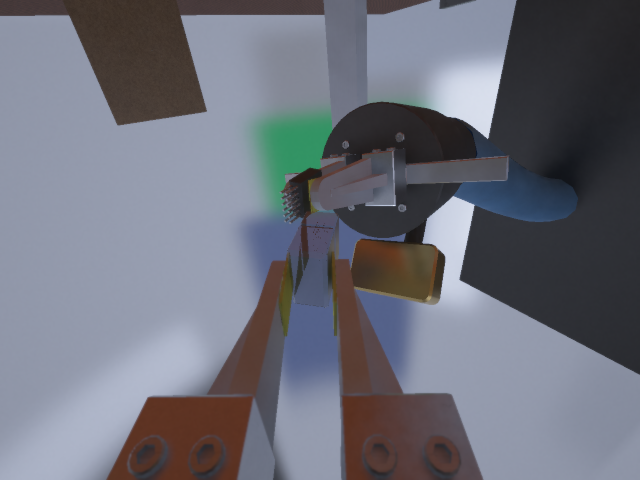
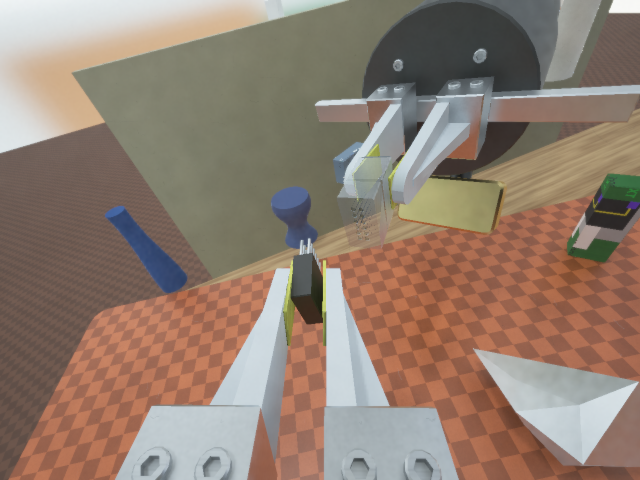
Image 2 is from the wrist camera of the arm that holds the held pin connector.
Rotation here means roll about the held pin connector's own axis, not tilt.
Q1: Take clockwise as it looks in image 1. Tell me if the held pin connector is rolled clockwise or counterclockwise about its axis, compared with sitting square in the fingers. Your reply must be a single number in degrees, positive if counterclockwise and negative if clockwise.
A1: -14

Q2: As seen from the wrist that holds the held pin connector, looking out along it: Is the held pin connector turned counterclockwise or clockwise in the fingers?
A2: counterclockwise

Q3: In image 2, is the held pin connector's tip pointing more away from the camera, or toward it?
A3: away
